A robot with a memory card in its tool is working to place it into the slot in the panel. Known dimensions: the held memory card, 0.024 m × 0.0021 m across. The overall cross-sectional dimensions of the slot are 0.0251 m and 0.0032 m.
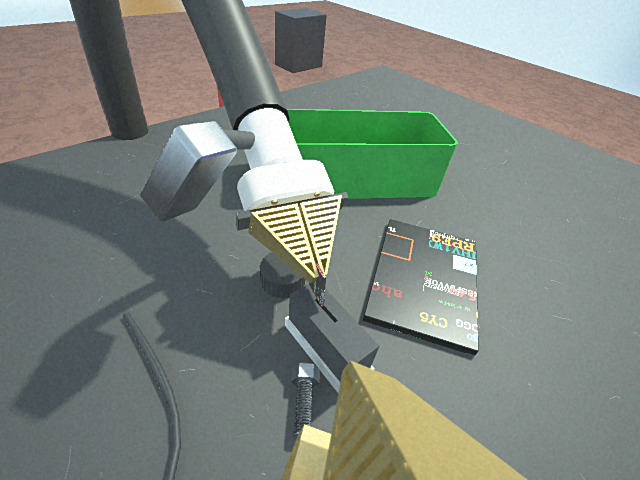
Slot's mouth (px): (325, 310)
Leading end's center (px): (316, 295)
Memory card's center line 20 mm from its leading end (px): (317, 277)
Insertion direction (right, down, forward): [-0.09, 0.72, 0.69]
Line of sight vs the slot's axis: 35°
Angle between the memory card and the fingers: 64°
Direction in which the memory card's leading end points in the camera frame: [-0.04, 0.75, 0.66]
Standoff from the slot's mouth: 4 mm
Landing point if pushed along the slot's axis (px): (315, 298)

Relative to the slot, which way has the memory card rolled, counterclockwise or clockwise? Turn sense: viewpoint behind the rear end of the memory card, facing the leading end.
Clockwise

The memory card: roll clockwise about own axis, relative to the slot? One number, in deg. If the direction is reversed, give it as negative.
14

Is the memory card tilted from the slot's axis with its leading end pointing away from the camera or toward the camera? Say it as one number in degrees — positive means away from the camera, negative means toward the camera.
-2

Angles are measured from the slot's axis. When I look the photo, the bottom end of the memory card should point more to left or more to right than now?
left

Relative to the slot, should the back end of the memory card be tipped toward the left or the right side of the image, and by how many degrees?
Toward the right side, 3 degrees

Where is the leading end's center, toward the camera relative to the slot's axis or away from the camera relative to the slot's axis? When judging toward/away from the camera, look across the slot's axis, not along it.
Away

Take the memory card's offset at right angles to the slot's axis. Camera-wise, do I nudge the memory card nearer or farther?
nearer
